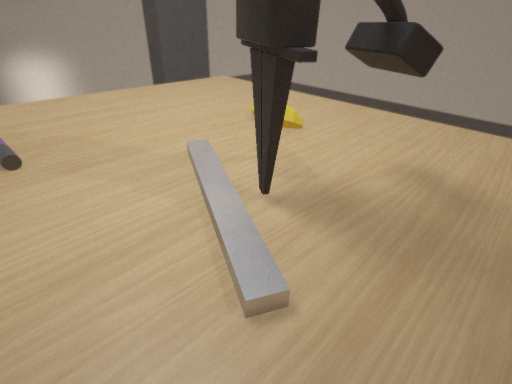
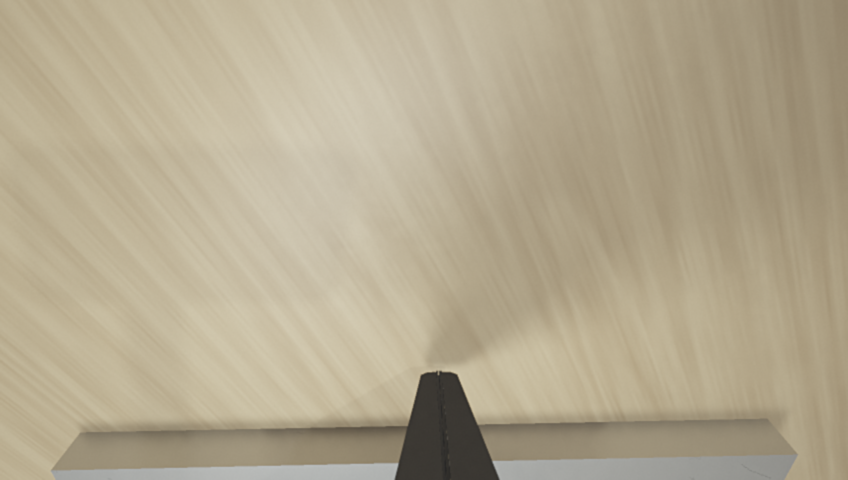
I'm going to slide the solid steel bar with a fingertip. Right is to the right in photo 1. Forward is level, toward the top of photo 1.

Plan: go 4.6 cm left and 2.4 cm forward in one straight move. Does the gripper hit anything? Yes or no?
Yes
